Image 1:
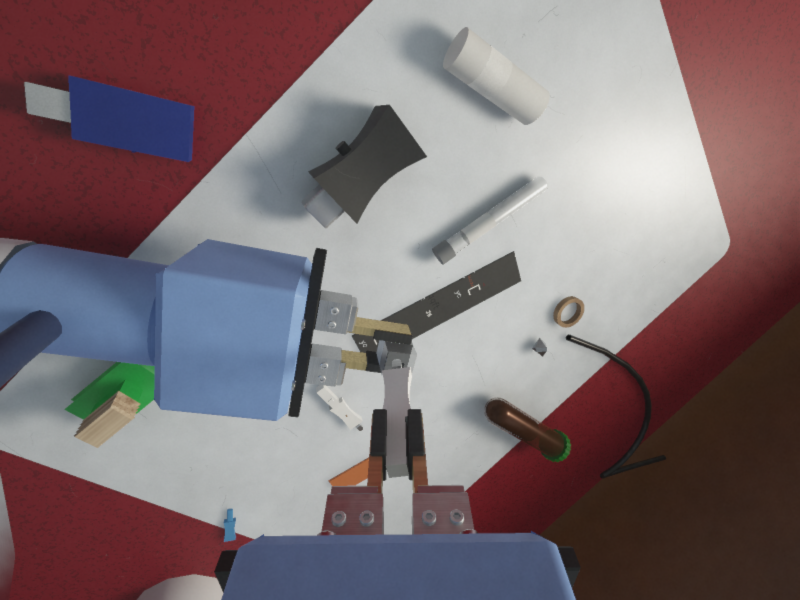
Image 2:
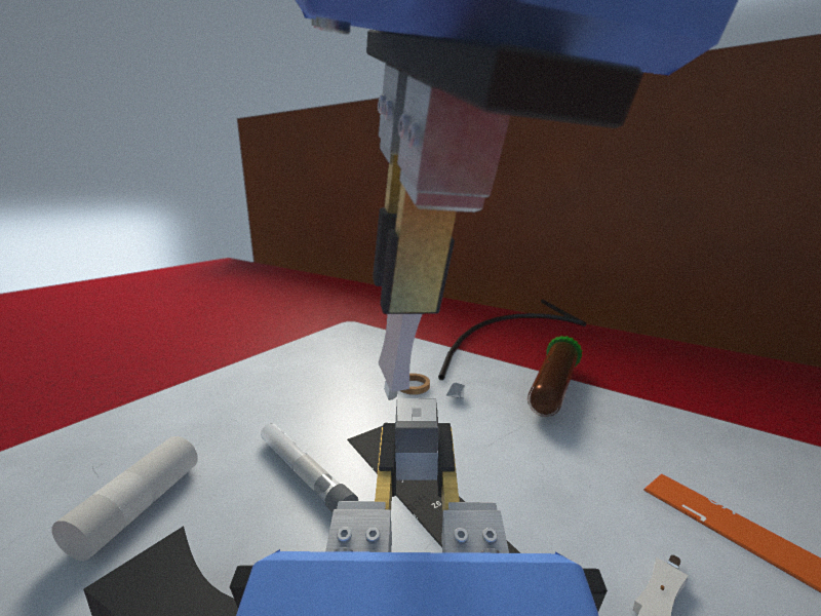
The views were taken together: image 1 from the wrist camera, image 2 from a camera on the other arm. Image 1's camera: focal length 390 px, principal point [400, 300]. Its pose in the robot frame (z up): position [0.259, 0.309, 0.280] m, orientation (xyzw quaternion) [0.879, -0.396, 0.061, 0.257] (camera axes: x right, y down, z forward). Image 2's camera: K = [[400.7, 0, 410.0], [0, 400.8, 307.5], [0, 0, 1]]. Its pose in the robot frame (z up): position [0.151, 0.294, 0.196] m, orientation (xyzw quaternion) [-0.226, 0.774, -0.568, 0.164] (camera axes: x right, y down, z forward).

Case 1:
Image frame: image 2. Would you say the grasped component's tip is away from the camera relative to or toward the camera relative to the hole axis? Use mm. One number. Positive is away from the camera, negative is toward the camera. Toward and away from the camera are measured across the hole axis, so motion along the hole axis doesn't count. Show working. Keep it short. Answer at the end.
Image 2: leading end at [389, 397], hole at [416, 412]
Image 1: leading end at [396, 360], hole at [399, 365]
Let g be the gap along the axis, d the offset away from image 2's camera, and s the offset to the right in image 2
s ≈ -9.1 mm
In image 2 it looks 4.6 mm out along the axis: 0.76 g + 0.65 d + 0.03 s = 4.6
In image 1 it looks -0.5 mm across the axis (right is positive): 0.9 d - 0.44 s = -0.5
Solving: g = 10.7 mm, d = -5.0 mm
=> -5.0

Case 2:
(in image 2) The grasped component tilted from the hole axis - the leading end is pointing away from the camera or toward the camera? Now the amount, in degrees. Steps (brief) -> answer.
If it were straight, the grasped component would be seen about 52° from end-on
It's seen about 44° from end-on
Its back end leans 52 - 44 = 8° toward the camera, so its leading end points away from the camera
=> Away, 8°

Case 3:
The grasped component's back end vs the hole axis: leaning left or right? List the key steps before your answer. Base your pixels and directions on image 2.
Leading end at [389, 397]
30 mm back along its center line: [401, 323]
If it were straight, that would be at [386, 315]
The difference has a component of 14.6 px right
At about 3.46 px/mm, that's 14.6 / 3.46 = 4.2 mm
Its back end leans asin(4.2 / 30) = 8° that way, so its leading end points left
=> Right
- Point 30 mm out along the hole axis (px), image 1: [411, 401]
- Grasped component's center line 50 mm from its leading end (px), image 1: [397, 443]
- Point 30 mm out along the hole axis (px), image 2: [416, 337]
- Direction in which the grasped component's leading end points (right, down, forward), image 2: [-0.14, 0.82, 0.55]
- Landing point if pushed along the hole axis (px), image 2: [390, 422]
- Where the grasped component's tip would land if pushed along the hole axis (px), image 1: [393, 349]

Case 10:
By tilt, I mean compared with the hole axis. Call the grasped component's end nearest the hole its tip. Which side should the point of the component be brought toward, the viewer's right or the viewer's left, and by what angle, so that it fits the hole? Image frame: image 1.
The viewer's left, 11°

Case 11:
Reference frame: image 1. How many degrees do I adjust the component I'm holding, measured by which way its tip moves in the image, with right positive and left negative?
-11°
